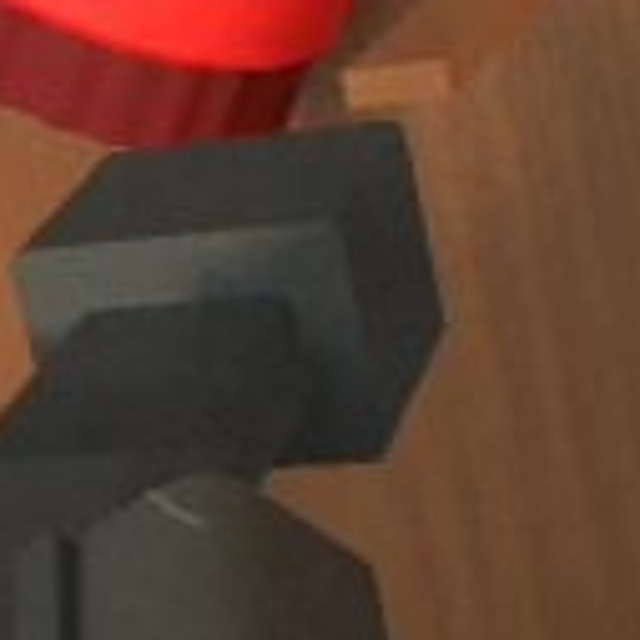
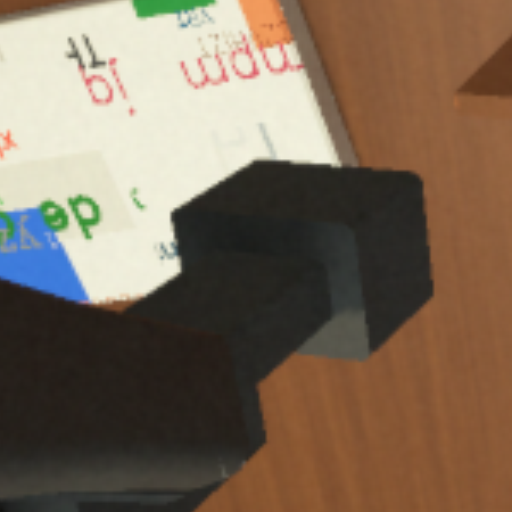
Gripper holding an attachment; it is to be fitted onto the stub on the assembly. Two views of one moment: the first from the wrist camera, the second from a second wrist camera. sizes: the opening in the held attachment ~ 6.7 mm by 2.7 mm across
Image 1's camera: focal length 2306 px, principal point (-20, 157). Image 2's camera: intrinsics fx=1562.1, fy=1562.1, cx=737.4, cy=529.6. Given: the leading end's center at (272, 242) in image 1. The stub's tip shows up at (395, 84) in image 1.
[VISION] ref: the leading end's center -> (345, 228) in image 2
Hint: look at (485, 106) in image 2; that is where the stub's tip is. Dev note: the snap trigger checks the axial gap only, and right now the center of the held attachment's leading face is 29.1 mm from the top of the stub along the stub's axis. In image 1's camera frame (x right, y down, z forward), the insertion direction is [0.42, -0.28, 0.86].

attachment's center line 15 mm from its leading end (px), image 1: (176, 381)
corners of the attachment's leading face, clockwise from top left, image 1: (100, 150), (404, 115), (449, 336), (151, 358)
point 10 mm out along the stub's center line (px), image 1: (347, 130)
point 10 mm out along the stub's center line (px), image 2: (449, 146)
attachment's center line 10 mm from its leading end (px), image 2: (287, 273)
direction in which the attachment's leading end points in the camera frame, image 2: [0.23, -0.50, 0.83]
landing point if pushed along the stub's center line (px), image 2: (466, 102)
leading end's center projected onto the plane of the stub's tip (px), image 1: (427, 86)

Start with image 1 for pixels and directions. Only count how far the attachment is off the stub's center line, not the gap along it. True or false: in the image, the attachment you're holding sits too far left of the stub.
False

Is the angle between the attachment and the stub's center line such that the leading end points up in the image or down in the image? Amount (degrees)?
4 deg up

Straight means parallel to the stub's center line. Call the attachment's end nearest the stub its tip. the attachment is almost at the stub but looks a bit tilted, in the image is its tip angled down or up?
its tip is angled up.

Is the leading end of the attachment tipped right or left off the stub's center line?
left
